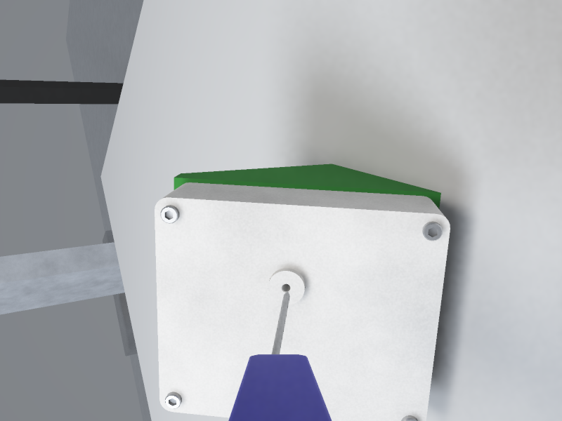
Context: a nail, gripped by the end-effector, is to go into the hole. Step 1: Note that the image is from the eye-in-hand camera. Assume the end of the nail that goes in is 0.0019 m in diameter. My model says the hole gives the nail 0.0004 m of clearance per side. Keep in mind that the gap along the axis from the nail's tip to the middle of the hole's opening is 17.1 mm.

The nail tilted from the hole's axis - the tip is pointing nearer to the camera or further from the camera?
Nearer
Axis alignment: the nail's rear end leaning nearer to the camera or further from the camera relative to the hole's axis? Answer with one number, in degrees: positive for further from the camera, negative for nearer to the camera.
5
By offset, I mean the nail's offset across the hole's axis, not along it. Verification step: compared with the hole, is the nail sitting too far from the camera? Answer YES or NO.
NO
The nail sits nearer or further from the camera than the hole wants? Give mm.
Nearer, 6.7 mm.
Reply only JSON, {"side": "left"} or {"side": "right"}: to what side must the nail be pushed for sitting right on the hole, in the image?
{"side": "left"}
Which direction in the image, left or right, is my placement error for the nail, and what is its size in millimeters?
Right, 0.6 mm
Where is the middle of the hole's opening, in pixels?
(286, 288)
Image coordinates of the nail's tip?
(287, 291)
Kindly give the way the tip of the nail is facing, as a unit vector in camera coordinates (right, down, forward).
[0.11, -0.33, 0.94]
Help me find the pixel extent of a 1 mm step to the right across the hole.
3.0
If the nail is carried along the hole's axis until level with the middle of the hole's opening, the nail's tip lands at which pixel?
(292, 270)
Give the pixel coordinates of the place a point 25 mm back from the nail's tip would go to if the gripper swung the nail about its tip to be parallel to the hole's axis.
(278, 332)
